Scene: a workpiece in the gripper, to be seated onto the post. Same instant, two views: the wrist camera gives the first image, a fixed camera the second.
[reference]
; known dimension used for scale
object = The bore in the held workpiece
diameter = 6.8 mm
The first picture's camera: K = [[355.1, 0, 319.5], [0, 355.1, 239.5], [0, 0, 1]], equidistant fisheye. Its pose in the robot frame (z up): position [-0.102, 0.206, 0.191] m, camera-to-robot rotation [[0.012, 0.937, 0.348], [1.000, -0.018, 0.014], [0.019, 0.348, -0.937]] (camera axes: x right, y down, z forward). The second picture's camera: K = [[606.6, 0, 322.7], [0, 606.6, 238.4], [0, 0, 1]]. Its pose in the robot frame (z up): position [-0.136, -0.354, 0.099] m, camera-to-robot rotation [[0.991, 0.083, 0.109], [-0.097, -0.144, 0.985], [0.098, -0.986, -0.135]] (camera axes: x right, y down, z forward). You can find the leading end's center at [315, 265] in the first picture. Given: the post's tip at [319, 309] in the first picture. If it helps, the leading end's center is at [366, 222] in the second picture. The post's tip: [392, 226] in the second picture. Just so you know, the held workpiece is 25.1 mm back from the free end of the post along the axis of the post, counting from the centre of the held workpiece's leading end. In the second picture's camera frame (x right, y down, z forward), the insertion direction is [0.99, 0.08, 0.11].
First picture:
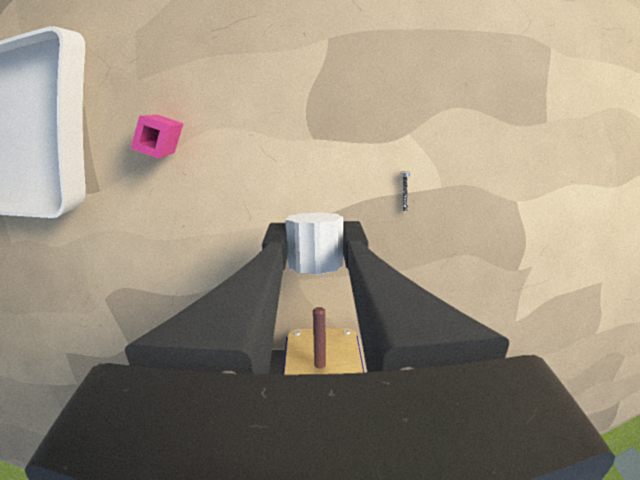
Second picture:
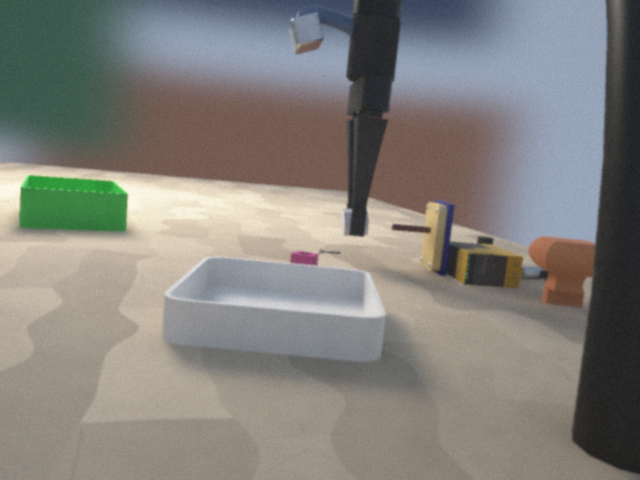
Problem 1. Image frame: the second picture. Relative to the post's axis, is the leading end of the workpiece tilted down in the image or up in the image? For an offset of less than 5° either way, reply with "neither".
up
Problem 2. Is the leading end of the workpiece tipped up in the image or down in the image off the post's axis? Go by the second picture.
up
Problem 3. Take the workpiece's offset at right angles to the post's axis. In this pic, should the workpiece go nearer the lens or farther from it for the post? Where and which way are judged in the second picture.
Farther
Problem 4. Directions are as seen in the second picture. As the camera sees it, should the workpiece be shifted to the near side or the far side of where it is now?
the far side
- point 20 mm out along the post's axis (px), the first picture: [318, 272]
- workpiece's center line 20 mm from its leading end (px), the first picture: [314, 222]
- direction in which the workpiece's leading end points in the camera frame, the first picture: [0.02, 0.97, 0.24]
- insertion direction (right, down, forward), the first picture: [0.01, 0.94, 0.35]
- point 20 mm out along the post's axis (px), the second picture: [371, 225]
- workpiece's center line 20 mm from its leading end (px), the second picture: [345, 222]
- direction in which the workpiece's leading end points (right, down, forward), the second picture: [0.99, -0.02, 0.10]
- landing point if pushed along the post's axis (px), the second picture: [392, 224]
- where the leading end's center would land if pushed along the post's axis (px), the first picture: [316, 311]
